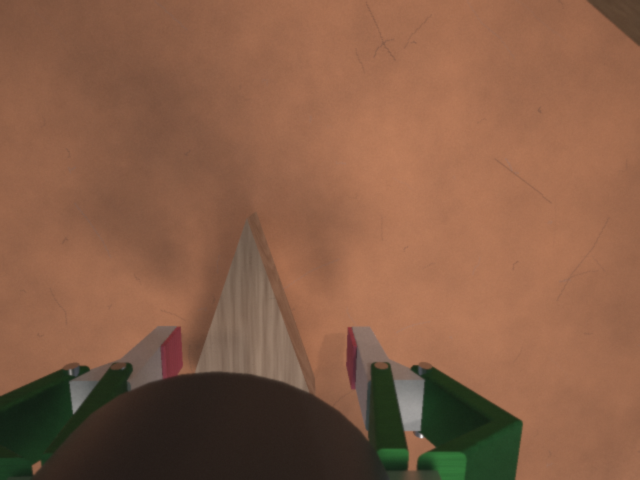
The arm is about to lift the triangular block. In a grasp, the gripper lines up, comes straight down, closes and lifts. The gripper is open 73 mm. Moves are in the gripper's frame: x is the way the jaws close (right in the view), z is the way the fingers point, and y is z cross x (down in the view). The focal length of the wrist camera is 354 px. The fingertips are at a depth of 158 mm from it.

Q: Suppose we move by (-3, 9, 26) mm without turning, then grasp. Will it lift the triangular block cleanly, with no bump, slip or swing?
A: Yes

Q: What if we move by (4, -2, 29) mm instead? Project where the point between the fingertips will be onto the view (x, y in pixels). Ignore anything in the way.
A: (278, 317)

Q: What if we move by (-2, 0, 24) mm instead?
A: (266, 324)
